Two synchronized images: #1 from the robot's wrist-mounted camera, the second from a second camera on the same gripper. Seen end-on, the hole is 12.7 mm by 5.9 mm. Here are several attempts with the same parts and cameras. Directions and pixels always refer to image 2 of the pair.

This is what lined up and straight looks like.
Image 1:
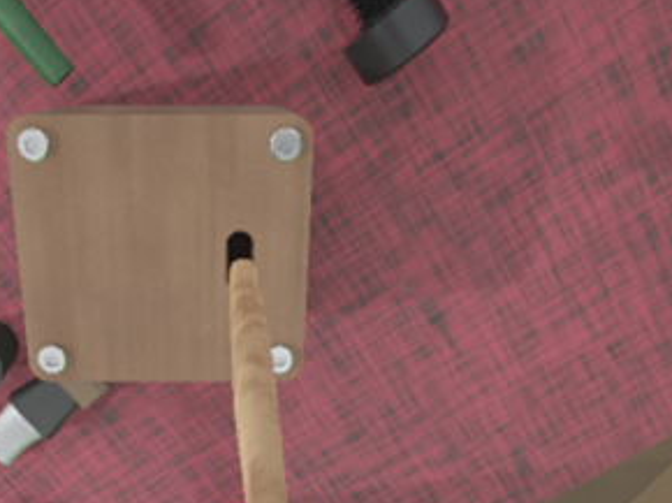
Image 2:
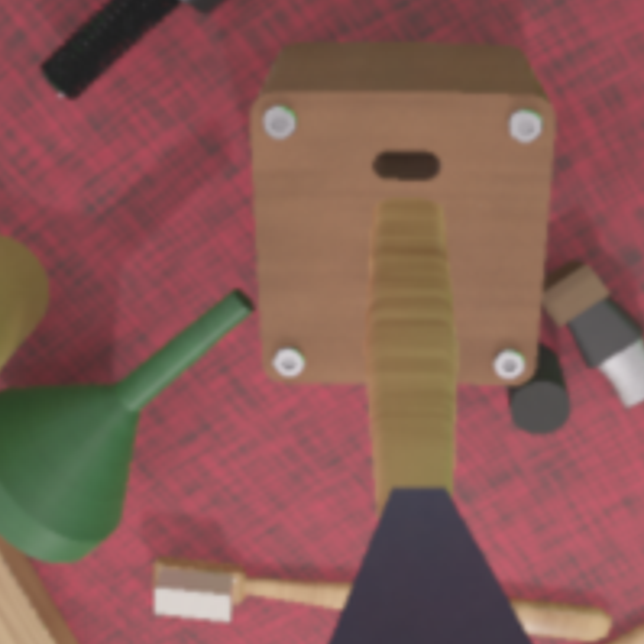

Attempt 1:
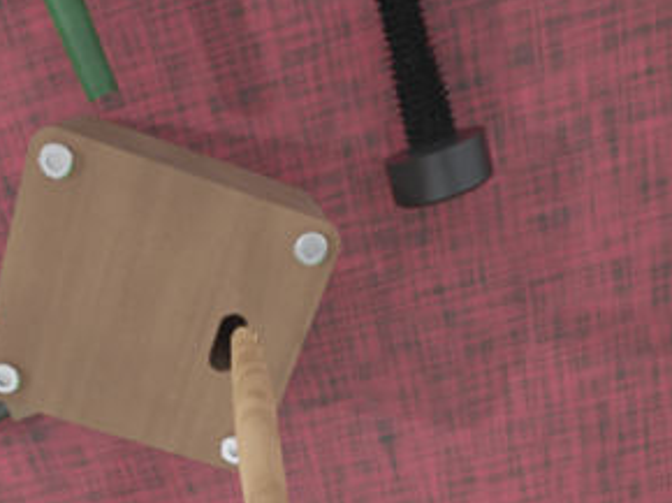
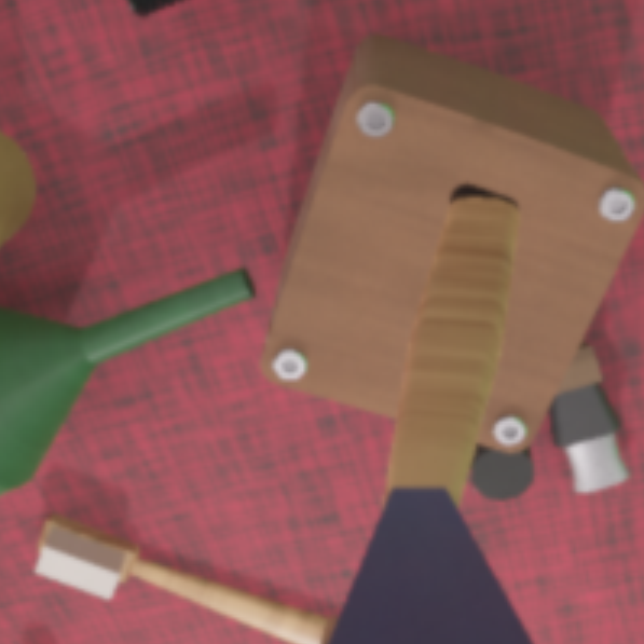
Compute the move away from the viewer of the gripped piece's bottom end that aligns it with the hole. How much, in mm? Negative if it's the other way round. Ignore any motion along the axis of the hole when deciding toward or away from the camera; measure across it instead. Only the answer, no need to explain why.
3.1
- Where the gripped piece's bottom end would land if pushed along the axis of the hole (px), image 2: (482,189)
